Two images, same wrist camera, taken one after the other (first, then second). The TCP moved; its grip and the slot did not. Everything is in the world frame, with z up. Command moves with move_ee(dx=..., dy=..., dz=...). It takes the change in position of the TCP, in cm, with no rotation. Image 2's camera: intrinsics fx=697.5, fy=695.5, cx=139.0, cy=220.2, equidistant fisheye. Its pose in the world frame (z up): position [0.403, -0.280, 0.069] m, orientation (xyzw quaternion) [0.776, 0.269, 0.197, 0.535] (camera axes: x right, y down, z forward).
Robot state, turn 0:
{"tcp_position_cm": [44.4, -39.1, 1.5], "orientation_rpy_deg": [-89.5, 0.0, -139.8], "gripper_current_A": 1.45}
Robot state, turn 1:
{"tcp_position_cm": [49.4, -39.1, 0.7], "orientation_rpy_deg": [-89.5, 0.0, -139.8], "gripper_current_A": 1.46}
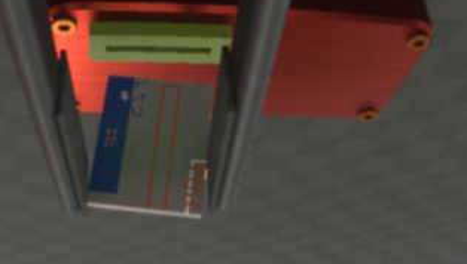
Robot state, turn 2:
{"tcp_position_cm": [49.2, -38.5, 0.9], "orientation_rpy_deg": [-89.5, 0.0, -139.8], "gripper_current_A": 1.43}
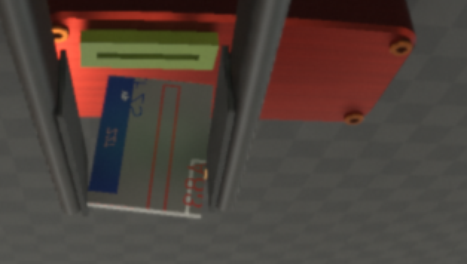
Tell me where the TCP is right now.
[49.2, -38.5, 0.9]
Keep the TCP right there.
move_ee(dx=0.0, dy=0.0, dz=0.0)
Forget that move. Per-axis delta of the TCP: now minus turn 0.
[4.8, 0.6, -0.6]
